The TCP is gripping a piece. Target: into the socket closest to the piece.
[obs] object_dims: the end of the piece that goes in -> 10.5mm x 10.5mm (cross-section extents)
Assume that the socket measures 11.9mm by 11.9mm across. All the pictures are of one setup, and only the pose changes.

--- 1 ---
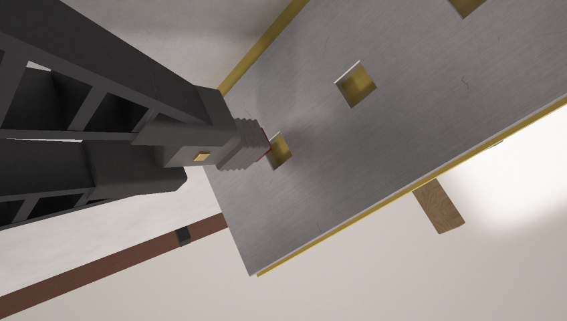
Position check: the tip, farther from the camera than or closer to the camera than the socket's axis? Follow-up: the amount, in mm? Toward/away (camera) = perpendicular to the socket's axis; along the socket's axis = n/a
Farther, 3 mm
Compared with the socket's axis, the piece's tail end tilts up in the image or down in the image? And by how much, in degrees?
0°
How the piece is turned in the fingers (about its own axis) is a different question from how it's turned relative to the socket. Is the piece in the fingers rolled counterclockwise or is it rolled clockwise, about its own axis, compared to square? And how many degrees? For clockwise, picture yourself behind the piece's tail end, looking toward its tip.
0°
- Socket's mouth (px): [276, 151]

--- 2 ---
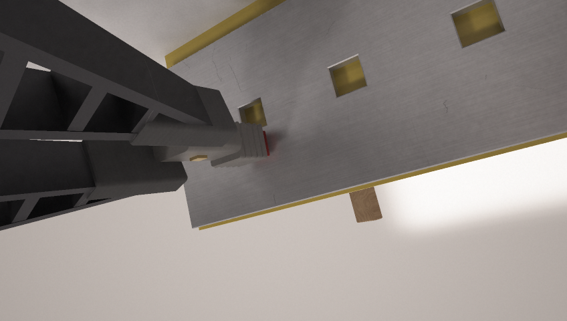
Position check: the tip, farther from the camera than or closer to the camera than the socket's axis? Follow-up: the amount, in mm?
Closer, 7 mm
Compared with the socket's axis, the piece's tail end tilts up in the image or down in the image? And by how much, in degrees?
Down, 4°
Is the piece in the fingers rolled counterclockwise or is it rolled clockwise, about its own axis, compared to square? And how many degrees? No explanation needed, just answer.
Clockwise, 19°
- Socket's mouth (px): [251, 116]

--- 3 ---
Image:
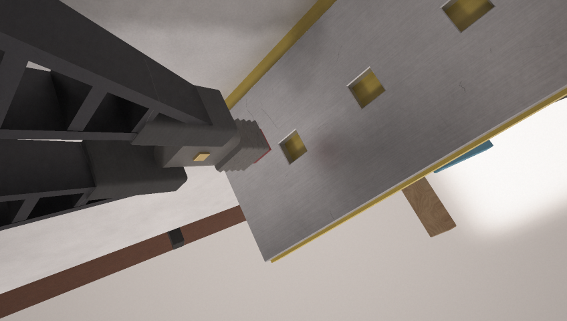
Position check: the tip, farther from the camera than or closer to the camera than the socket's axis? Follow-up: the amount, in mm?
0 mm
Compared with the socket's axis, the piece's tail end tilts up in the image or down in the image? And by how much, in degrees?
0°
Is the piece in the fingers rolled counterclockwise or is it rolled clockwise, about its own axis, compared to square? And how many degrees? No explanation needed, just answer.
0°
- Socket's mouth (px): [292, 147]
